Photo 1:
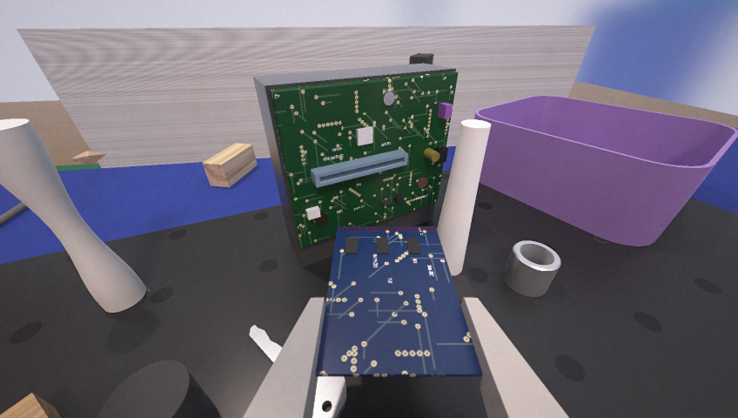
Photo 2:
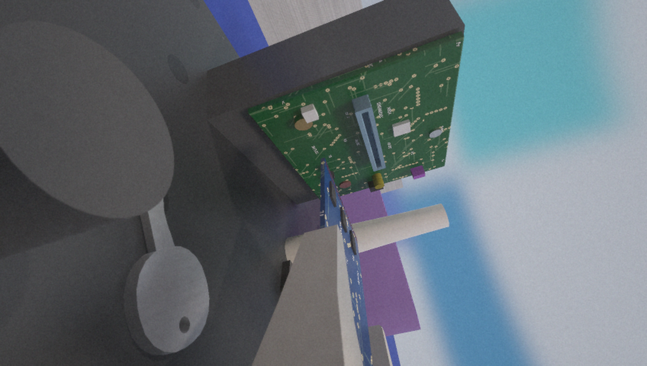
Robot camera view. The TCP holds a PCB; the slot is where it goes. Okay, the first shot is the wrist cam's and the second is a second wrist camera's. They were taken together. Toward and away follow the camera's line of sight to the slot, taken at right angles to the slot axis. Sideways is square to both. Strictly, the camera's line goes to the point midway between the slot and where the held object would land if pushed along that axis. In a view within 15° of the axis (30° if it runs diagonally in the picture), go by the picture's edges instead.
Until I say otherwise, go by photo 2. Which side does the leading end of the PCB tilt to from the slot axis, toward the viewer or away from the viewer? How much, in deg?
away, 28°
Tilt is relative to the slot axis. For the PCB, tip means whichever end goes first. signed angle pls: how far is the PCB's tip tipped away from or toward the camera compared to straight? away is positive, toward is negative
+28°
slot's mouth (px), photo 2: x=372, y=144
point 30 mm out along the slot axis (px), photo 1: x=396, y=195
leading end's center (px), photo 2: x=340, y=202
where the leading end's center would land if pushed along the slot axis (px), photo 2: x=330, y=156
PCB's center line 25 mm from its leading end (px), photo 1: x=389, y=264
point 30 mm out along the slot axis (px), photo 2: x=390, y=200
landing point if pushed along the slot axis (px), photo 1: x=363, y=203
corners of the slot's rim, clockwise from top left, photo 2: x=361, y=114, x=367, y=112, x=381, y=167, x=377, y=168
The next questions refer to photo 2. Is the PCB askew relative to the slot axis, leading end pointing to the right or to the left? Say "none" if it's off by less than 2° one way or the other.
right
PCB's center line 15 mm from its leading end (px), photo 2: x=342, y=225
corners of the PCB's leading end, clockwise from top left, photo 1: x=338, y=226, x=434, y=226, x=434, y=228, x=338, y=228
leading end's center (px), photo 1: x=386, y=227
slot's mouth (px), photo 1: x=365, y=169
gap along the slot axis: 25 mm
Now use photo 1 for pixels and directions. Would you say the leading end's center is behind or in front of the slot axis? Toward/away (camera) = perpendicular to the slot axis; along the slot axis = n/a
behind
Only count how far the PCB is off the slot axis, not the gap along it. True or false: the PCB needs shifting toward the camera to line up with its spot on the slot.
True
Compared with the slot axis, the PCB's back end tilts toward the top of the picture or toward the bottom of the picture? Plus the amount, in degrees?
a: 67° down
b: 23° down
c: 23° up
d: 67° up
b
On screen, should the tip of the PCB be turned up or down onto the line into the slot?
down
